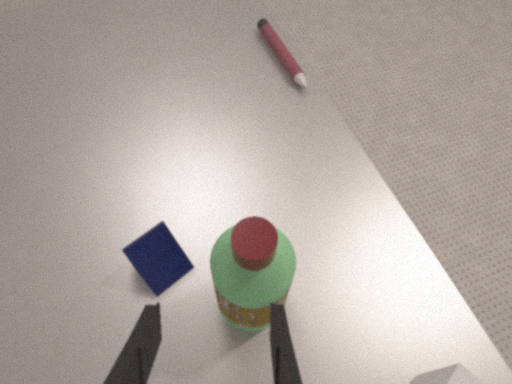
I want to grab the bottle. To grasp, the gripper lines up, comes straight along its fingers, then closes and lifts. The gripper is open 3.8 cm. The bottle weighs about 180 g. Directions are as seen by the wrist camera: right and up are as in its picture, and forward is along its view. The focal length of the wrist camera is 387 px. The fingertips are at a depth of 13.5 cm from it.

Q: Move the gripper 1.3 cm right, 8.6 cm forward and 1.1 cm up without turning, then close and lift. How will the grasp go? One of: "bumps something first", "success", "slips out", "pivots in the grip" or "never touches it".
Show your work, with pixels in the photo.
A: Open fingertips: (220, 250) and (287, 251)
Their height above the table: 12.2 cm
Way in: clear.
The fingers overlap it by 0.3 cm from their tips.
They meet a corner or a slope.
That's too steep for friction to hold.
Answer: slips out
